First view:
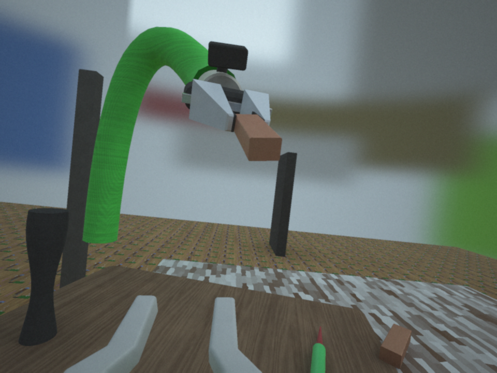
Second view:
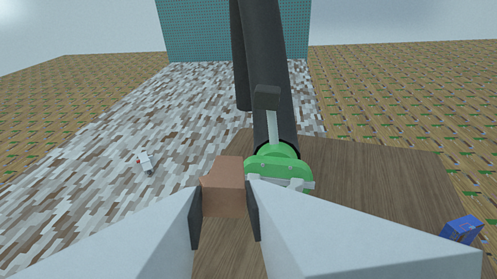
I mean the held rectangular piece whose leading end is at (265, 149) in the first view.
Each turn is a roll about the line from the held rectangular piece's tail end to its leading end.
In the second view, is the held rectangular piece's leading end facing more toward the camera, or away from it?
Away
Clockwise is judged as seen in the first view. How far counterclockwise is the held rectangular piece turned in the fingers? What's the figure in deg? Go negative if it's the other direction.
8
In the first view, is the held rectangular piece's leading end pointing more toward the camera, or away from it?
Toward
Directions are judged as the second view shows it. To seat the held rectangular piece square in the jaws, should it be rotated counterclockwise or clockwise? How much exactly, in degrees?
Counterclockwise, 8°
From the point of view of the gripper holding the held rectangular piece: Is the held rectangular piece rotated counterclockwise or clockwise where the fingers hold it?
Clockwise
